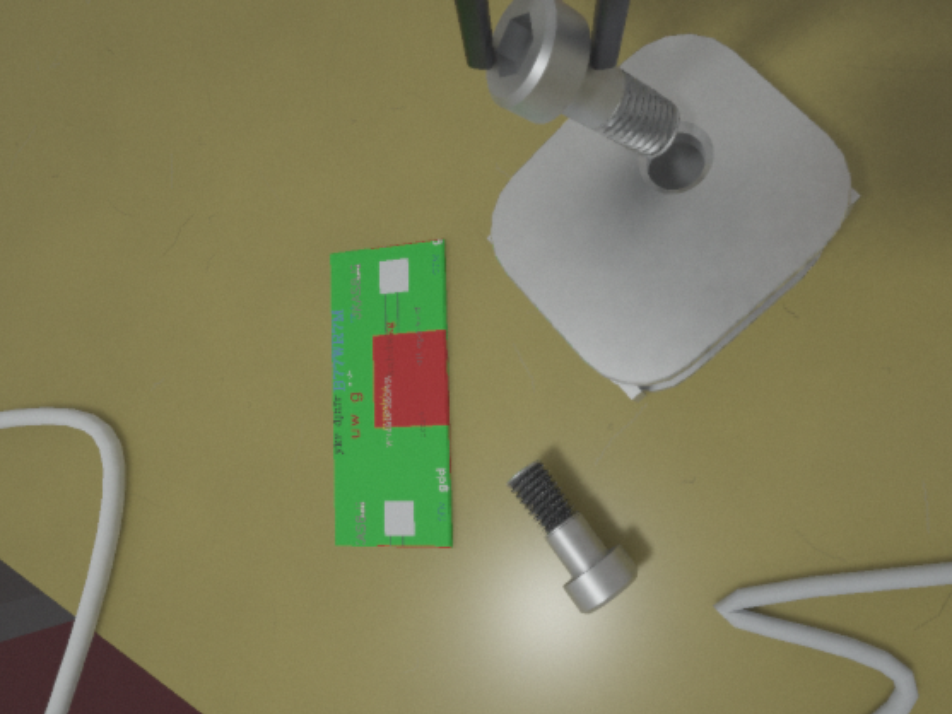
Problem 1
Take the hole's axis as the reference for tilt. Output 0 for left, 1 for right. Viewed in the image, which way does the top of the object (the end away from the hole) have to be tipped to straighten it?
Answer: 1

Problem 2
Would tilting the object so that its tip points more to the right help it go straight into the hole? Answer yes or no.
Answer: no

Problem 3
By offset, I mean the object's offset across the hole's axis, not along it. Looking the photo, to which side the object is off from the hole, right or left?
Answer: Left

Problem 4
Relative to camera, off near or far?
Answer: Far

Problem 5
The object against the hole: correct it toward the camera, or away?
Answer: toward the camera

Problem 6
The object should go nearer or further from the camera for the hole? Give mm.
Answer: Nearer, 3.3 mm.

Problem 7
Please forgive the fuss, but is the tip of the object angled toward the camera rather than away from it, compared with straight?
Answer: Yes

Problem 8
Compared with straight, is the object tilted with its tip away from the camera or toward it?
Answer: It's tilted with its tip toward the camera.
